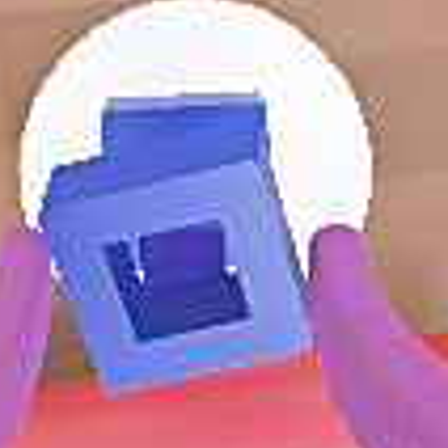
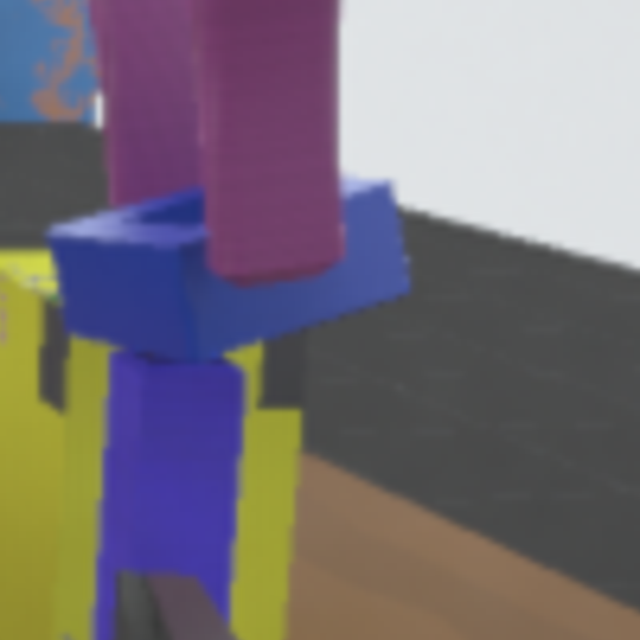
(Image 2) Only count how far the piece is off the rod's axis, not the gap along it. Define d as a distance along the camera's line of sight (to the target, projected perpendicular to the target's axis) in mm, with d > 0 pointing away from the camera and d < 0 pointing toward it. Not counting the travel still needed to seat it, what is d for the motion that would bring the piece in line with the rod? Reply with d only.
-2.1
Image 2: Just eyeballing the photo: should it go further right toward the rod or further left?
It should go further left.
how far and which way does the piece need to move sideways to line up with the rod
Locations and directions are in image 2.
6.1 mm left
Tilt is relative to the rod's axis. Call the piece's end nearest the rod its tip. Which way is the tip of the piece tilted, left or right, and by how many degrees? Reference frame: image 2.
Right, 14 degrees
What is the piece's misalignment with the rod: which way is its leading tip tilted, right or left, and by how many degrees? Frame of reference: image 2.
Right, 14 degrees
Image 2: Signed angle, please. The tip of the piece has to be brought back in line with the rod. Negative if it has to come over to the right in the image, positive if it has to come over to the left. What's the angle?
14°
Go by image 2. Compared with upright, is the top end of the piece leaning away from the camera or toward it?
toward
